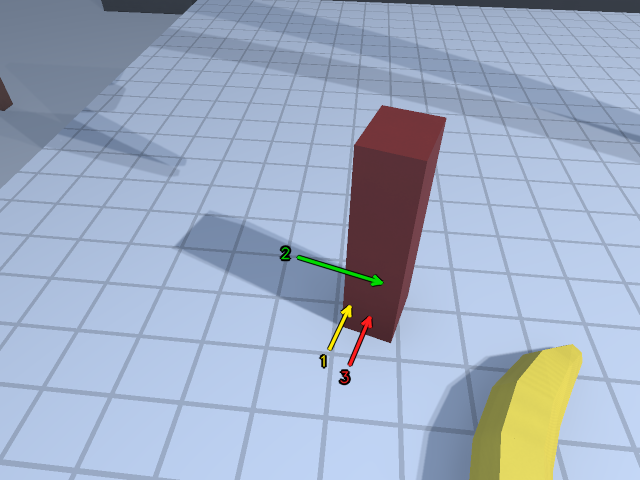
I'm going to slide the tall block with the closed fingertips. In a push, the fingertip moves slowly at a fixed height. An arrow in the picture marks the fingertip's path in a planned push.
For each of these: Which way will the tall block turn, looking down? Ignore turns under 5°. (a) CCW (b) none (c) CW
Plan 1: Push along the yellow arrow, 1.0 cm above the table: c
